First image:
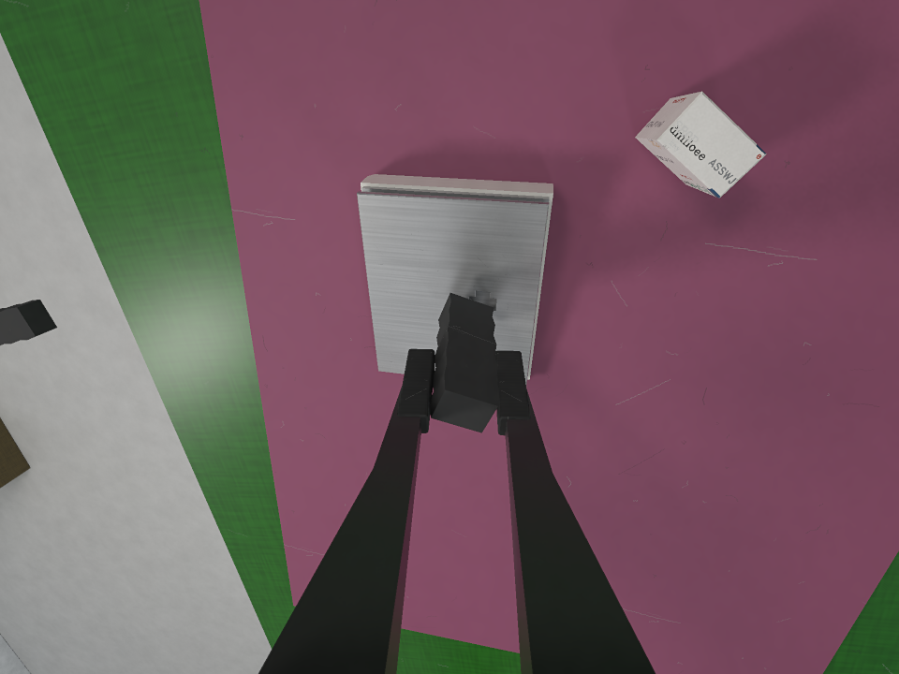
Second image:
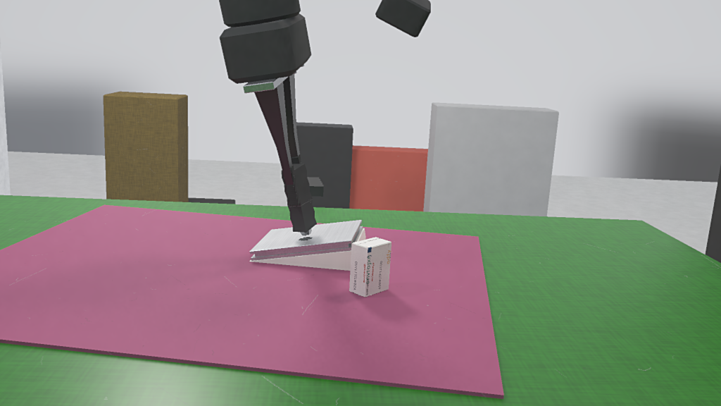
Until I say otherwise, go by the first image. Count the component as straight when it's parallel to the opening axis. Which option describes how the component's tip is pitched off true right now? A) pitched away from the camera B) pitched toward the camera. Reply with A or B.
A
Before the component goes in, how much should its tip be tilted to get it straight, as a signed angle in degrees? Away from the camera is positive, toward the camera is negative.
-1.8°
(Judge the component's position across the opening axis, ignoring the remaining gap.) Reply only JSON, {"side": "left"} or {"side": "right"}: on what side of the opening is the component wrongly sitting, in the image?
{"side": "left"}
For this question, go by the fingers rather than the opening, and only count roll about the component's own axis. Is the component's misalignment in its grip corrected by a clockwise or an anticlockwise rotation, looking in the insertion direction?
Anticlockwise
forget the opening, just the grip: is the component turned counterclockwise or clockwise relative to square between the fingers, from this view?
clockwise
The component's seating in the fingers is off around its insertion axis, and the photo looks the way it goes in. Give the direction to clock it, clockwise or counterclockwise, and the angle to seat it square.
counterclockwise, 20.9°
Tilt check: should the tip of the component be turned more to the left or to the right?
right
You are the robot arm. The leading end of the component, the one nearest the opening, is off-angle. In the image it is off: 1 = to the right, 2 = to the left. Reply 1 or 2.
2
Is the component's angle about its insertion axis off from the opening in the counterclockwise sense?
No.
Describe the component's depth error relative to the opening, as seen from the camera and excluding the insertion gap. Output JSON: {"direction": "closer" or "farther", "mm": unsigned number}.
{"direction": "farther", "mm": 1.6}
